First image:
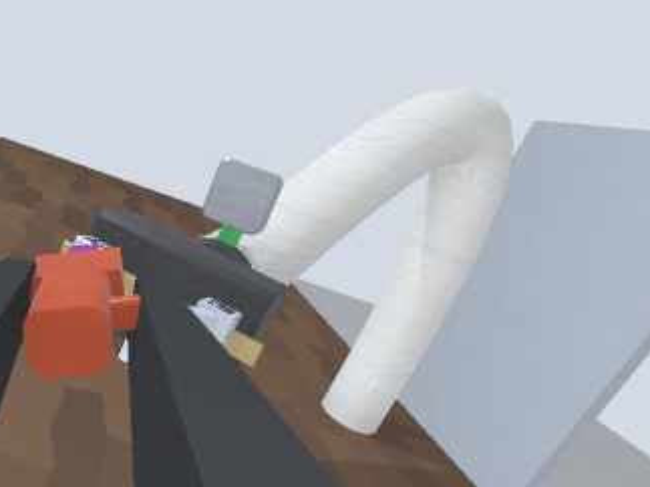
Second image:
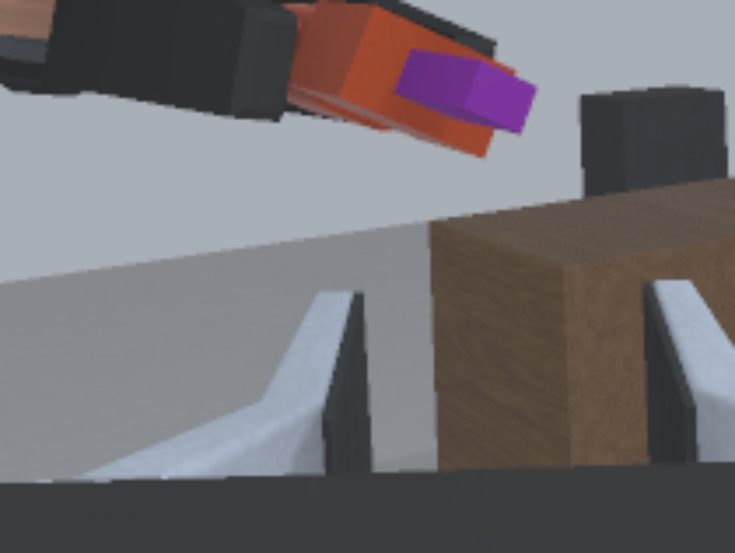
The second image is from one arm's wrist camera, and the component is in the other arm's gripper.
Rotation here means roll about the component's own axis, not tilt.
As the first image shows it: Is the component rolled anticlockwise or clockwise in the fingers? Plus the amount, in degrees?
15 deg anticlockwise
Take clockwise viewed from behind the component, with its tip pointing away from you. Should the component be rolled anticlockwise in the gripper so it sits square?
No
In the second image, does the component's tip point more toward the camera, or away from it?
Toward
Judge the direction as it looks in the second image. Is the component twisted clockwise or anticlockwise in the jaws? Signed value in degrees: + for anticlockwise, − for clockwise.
-15
